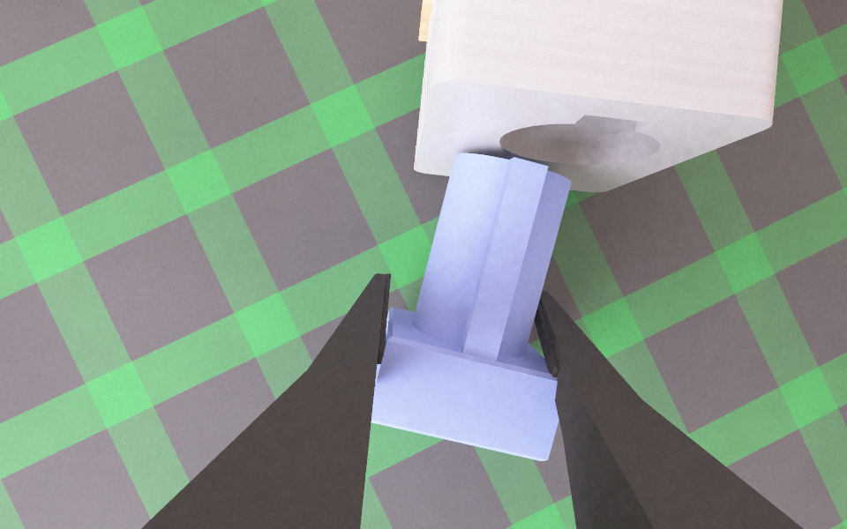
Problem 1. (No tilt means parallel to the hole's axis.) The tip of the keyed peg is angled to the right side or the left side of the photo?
It is angled to the right side.
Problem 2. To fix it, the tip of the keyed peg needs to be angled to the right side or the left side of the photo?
It needs to be angled to the left side.
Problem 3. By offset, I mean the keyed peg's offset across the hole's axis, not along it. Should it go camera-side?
Yes.
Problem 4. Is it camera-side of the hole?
No.
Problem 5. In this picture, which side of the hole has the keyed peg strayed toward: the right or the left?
It has strayed toward the left.
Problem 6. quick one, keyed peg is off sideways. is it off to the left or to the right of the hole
to the left
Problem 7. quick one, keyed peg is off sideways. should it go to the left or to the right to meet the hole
to the right
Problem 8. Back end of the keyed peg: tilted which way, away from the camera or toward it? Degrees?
Away from the camera, 4°
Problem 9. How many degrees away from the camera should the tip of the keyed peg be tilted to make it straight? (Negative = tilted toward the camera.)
4°
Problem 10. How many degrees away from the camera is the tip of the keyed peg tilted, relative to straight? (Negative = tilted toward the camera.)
-4°
